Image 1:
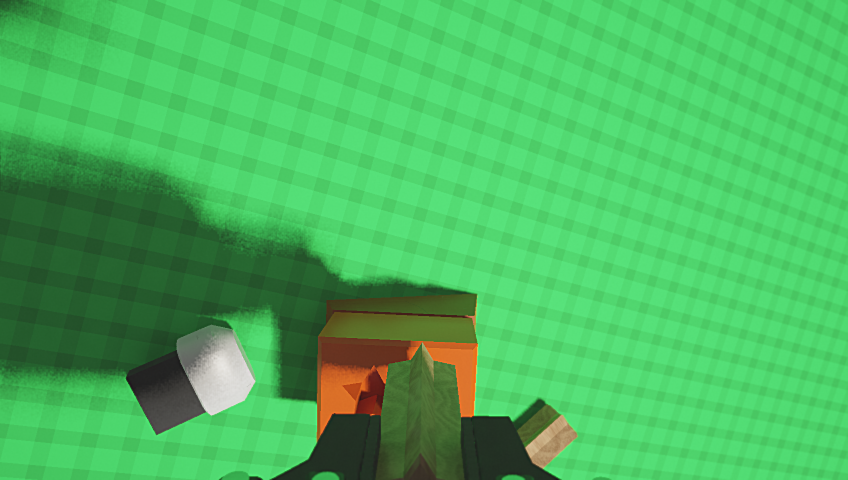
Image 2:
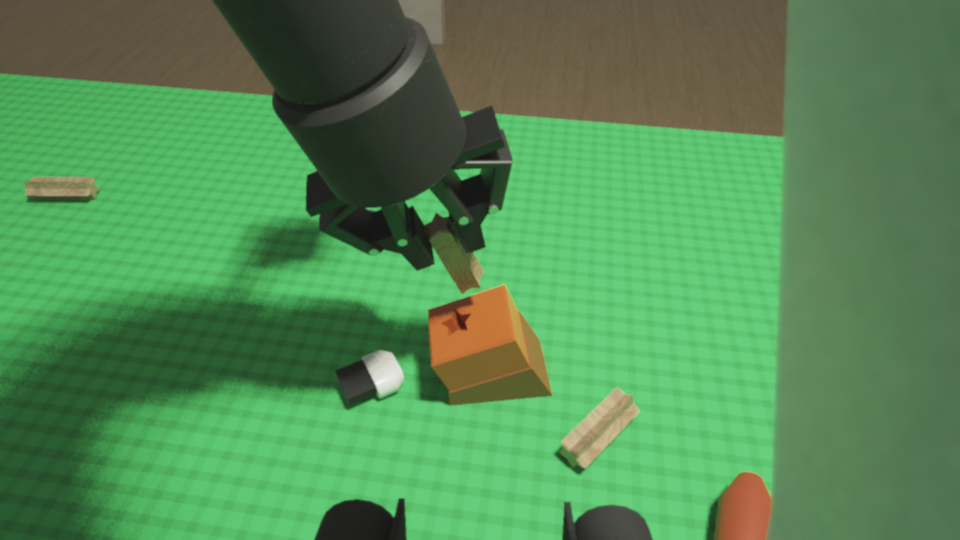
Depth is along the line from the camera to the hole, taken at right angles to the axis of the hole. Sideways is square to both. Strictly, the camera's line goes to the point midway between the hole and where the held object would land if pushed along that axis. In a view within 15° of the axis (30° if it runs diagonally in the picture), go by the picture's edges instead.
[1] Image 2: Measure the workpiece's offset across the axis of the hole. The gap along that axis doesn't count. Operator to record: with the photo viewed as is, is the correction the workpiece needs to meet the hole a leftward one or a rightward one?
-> Leftward
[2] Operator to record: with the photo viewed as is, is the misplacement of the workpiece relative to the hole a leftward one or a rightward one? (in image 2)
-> Rightward
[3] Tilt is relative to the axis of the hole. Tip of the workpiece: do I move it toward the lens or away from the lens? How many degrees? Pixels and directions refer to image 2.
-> Toward the lens, 5°
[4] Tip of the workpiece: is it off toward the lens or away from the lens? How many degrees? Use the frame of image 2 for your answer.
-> Away from the lens, 5°
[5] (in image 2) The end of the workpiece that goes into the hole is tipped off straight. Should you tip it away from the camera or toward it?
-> toward
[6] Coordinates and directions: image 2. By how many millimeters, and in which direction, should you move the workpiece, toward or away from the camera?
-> 9 mm toward the camera
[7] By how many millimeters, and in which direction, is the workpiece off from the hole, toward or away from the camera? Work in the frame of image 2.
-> 9 mm away from the camera
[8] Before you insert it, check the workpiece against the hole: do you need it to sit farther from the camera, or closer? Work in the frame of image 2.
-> Closer
